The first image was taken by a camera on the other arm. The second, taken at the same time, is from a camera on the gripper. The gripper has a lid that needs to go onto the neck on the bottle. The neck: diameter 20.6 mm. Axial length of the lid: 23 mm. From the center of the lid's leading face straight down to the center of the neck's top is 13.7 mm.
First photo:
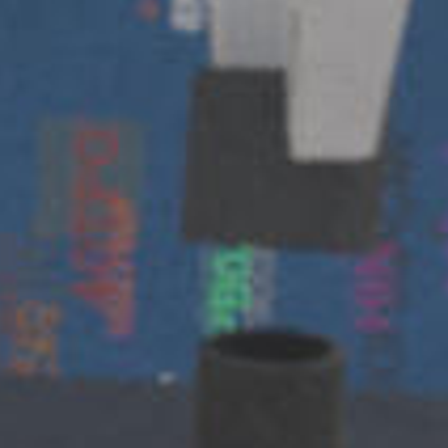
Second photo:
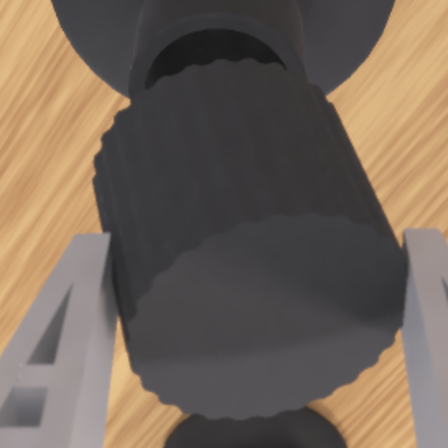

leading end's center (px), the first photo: (278, 247)
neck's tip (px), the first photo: (272, 346)
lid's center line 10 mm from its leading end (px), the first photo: (284, 173)
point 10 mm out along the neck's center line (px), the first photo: (275, 274)
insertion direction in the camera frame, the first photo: [0.00, 0.96, 0.29]
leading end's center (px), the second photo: (220, 163)
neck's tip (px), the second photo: (218, 94)
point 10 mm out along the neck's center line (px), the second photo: (216, 141)
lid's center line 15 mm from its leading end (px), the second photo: (253, 262)
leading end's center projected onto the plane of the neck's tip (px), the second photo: (222, 97)
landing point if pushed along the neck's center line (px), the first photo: (273, 345)

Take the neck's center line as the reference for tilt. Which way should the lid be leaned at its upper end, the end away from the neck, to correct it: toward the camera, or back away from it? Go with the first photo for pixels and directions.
Toward the camera

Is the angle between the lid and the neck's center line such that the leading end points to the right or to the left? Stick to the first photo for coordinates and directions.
left

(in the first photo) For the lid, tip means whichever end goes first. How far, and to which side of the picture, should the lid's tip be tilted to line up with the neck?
2° to the right

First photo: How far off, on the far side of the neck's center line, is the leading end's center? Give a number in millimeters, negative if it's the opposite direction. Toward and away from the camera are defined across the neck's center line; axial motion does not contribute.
0.6

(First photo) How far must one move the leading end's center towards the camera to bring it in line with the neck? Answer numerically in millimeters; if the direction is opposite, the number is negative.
0.6

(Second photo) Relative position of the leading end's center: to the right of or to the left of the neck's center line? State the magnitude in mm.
0.5 mm right
